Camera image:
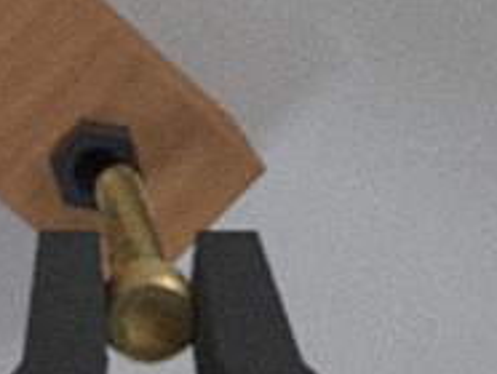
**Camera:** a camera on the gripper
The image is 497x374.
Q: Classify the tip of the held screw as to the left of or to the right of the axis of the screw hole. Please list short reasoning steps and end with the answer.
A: Tip at (119, 187), screw hole at (96, 171)
Gap along the axis ≈ 4.0 mm
Pushed straight in, it lands at (117, 180)
Its miss has a component of 18.4 px right
Scale that way ≈ 5.76 px/mm
Offset = 18.4 / 5.76 = 3.2 mm
=> Right

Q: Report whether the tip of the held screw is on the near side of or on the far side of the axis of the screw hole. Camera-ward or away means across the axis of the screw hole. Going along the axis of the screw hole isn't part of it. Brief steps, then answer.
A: Tip at (119, 187), screw hole at (96, 171)
Gap along the axis ≈ 4.0 mm
Pushed straight in, it lands at (117, 180)
Its miss has a component of 12.6 px to the far side
Scale that way ≈ 5.48 px/mm
Offset = 12.6 / 5.48 = 2.3 mm
=> Far side

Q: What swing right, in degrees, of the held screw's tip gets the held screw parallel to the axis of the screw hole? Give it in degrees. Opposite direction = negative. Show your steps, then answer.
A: Tip at (119, 187)
50 mm back along its center line: (147, 308)
If it were straight, that would be at (147, 309)
The difference has a component of 0.2 px right
At about 7.79 px/mm, that's 0.2 / 7.79 = 0.0 mm
Its rear end leans asin(0.0 / 50) = 0° that way
=> 0
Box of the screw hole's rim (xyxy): [71, 147, 122, 196]
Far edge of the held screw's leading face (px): (123, 208)
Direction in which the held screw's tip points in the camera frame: [0.00, -0.27, 0.96]
